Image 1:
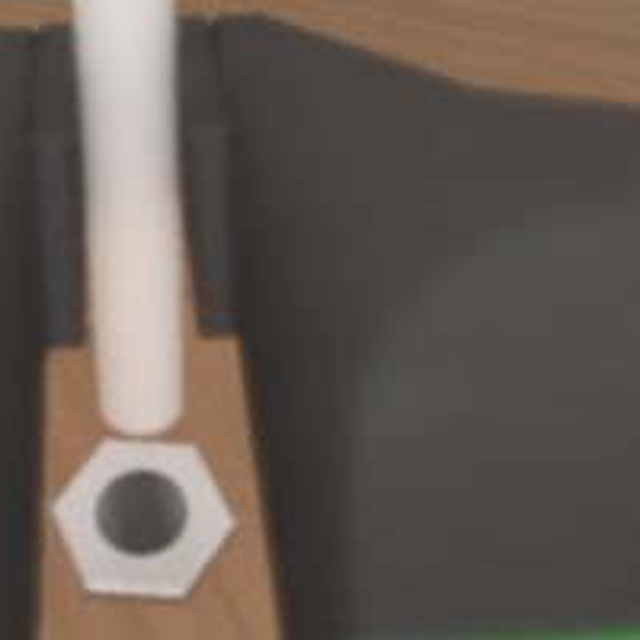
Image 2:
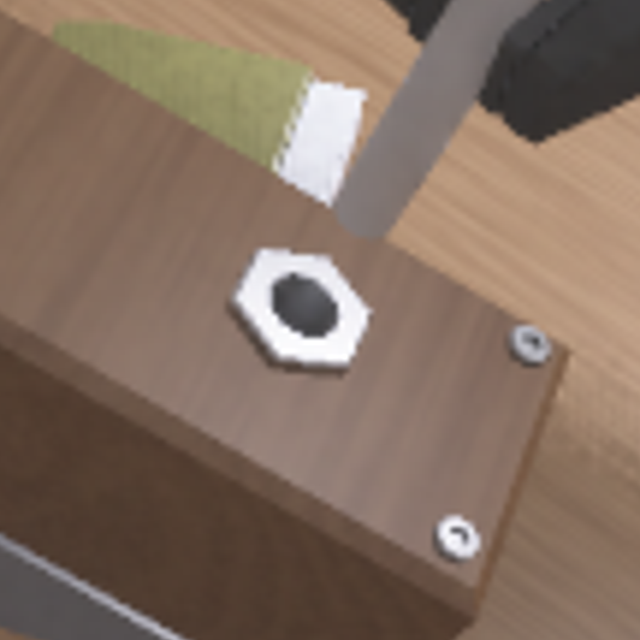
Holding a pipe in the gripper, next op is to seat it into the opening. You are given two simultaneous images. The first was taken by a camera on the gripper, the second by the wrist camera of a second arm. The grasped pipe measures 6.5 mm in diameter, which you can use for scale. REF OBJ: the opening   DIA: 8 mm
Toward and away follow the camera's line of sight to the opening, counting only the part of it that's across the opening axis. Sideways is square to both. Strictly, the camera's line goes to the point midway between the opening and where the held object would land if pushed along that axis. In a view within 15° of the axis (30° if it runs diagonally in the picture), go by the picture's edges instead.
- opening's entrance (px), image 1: (141, 511)
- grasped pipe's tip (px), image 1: (141, 400)
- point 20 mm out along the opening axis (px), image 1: (133, 381)
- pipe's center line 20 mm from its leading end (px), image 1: (133, 215)
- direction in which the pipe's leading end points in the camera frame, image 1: [0.01, 0.79, 0.61]
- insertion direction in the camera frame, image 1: [0.02, 0.71, 0.71]
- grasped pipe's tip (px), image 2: (364, 210)
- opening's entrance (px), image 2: (304, 305)
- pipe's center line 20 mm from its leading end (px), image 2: (443, 84)
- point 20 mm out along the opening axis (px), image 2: (392, 184)
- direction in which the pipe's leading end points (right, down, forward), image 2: [-0.27, 0.42, 0.87]
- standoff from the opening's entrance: 16.0 mm
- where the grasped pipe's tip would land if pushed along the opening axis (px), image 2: (296, 305)
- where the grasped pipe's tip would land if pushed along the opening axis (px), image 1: (147, 502)

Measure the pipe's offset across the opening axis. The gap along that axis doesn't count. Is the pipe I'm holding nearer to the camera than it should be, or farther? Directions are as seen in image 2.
It's nearer than it should be.

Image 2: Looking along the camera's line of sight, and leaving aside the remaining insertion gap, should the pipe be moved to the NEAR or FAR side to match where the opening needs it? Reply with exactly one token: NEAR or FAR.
FAR

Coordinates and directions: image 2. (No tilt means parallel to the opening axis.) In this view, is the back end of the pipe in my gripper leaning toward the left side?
Yes

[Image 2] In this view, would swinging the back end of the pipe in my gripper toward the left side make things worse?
Yes

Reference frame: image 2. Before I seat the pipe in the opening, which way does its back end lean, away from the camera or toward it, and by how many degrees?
Toward the camera, by 7 degrees.

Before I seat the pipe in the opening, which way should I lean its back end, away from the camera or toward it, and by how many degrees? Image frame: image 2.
Away from the camera, by 7 degrees.

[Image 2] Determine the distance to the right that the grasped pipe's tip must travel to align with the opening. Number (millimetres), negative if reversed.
+0.7

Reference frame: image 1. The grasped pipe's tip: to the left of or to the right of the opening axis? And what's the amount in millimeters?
0.5 mm right

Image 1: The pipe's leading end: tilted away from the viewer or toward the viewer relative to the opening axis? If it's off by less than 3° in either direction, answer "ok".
toward

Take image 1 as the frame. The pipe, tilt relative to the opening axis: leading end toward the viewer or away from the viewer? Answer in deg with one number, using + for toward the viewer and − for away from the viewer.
+8
